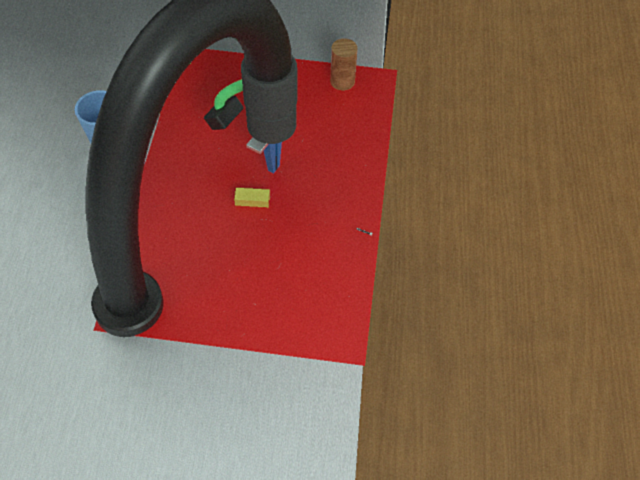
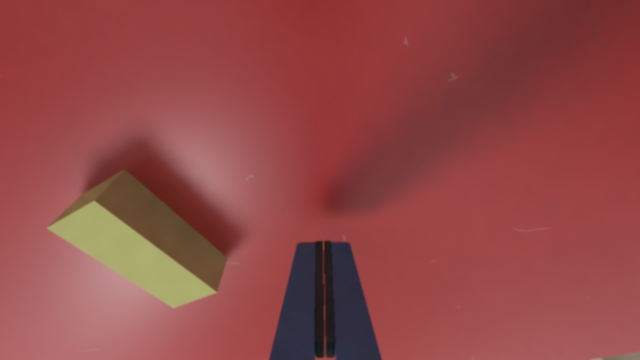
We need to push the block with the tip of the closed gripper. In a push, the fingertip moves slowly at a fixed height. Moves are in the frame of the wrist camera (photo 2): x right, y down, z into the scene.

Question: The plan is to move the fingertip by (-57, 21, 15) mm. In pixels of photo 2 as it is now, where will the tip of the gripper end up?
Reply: (169, 296)

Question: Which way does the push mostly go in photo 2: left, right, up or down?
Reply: left

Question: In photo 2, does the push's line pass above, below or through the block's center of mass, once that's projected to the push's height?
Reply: Below it

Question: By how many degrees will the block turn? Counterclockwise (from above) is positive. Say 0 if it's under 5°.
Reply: -52
